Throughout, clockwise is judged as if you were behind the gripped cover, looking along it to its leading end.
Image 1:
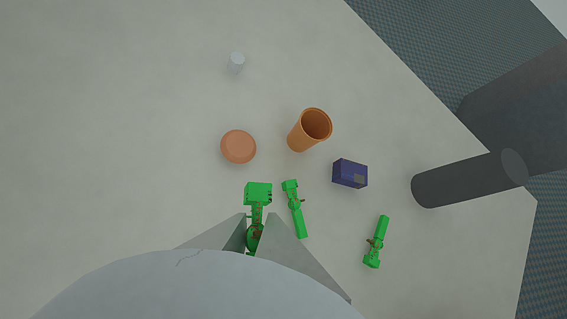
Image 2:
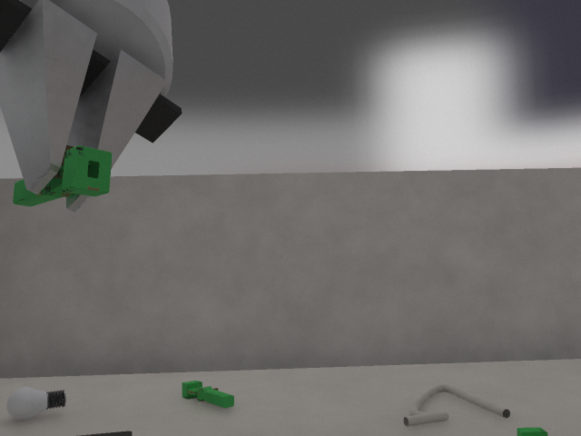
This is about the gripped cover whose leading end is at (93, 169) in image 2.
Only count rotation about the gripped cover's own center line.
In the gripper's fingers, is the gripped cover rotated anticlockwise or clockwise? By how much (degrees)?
Clockwise, 18 degrees
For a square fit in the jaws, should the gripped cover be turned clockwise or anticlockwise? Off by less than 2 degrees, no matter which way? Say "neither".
Anticlockwise
